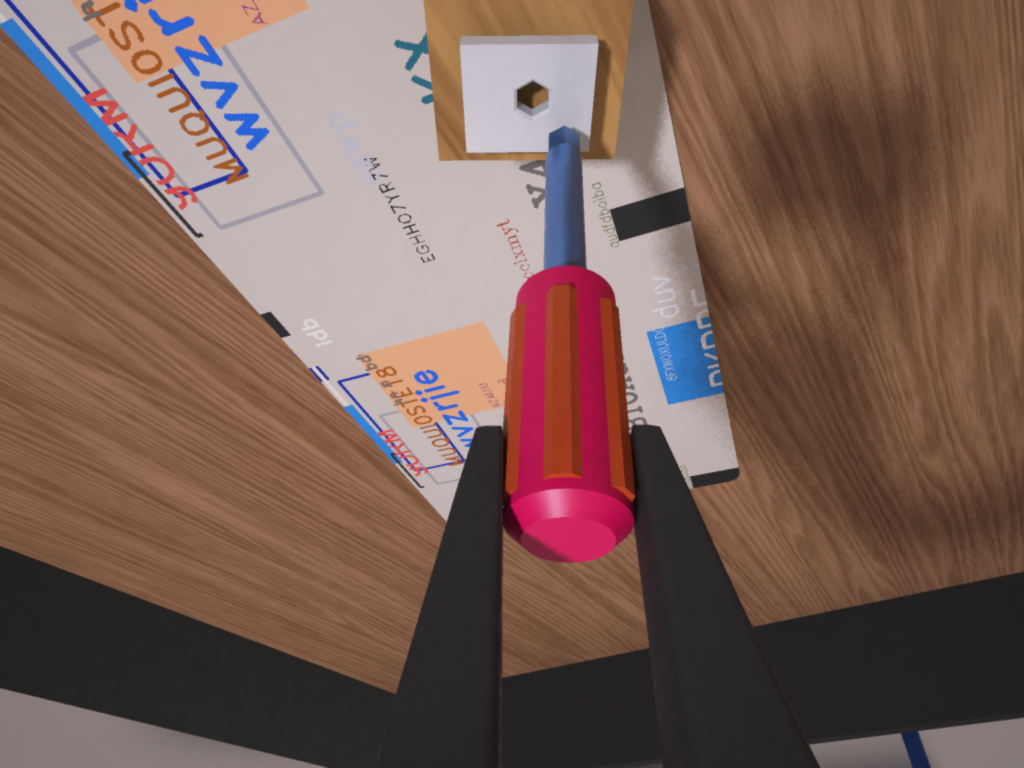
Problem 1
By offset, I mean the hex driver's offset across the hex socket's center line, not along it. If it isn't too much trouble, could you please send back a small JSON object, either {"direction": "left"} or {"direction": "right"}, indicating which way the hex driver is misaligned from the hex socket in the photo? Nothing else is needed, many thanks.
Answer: {"direction": "right"}
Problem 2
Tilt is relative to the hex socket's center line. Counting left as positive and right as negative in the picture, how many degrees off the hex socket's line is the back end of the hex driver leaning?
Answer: 3°
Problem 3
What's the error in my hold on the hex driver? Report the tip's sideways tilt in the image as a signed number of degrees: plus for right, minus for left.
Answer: 3°
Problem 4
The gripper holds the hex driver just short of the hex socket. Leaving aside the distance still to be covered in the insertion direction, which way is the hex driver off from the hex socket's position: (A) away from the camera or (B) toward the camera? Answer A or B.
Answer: A
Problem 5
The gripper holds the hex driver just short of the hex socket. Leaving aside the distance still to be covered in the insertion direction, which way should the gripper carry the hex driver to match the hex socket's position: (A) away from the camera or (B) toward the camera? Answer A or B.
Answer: B
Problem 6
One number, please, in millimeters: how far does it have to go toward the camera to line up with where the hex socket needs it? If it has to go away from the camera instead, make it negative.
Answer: +9.1 mm
